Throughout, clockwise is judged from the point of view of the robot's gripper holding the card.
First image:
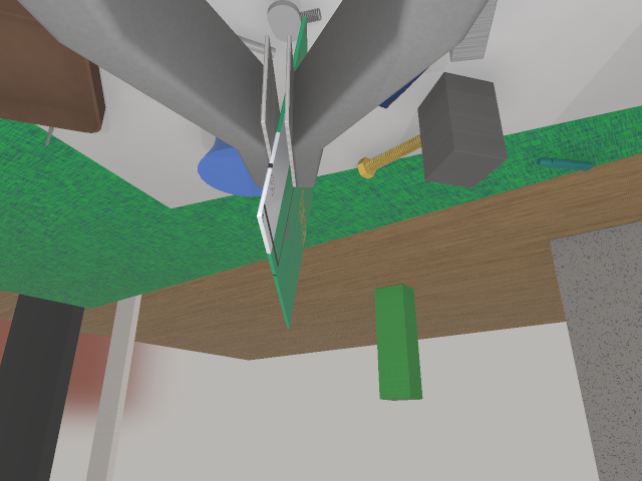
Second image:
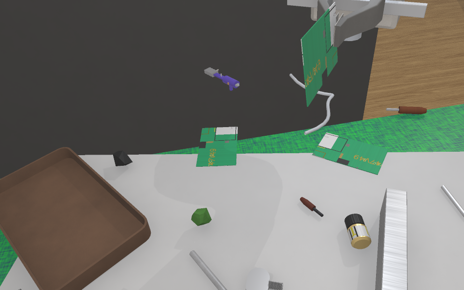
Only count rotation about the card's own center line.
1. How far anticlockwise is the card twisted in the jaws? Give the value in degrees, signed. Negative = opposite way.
-8
